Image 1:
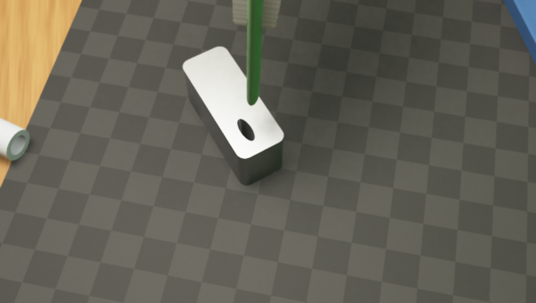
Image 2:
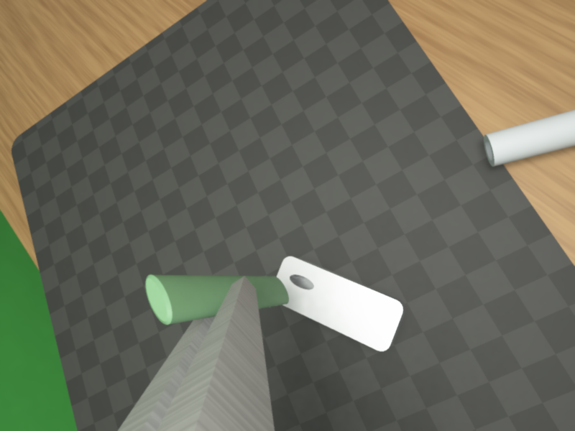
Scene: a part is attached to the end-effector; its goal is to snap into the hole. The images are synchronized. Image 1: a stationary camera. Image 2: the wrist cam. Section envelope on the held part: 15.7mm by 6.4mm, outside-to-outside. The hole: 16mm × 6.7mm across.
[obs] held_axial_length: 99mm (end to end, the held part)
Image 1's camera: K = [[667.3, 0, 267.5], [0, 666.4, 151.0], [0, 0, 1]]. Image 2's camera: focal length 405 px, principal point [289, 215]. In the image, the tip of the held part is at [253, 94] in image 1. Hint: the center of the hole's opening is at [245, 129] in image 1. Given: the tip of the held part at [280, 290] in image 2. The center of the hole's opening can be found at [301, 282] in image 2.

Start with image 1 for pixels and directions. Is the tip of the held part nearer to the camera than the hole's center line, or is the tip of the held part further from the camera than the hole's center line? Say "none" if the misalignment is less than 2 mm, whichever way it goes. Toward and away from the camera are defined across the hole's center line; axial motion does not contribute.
further

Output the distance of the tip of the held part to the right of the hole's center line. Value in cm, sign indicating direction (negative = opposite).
0.47

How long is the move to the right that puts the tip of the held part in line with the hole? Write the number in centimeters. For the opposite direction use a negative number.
-0.47

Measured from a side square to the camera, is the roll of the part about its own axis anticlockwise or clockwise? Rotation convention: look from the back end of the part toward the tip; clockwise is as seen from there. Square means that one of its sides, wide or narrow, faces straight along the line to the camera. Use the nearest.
clockwise

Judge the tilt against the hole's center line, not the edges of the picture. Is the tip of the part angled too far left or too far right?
Too far left

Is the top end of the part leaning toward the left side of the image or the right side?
Right side

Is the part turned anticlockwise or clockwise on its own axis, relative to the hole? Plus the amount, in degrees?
37 deg clockwise

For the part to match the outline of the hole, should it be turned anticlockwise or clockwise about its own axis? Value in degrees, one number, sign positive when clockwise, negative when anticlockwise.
-37

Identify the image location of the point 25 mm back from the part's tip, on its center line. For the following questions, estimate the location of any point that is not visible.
[253, 63]

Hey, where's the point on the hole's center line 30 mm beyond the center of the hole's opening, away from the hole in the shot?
[243, 99]

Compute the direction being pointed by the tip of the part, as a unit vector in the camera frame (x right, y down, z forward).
[-0.04, 0.50, 0.86]

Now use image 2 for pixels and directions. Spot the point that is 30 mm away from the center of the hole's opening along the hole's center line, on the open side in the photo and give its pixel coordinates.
[284, 279]

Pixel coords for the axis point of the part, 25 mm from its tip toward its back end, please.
[260, 291]

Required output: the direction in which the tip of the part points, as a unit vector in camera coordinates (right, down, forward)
[0.34, 0.14, 0.93]

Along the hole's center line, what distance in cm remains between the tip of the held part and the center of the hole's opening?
3.04 cm

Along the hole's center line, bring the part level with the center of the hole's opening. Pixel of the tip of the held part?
[298, 290]

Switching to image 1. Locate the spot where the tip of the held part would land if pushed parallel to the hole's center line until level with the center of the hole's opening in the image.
[254, 125]

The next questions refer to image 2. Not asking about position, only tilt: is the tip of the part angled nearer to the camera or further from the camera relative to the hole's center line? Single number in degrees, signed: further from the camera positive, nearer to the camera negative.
-1
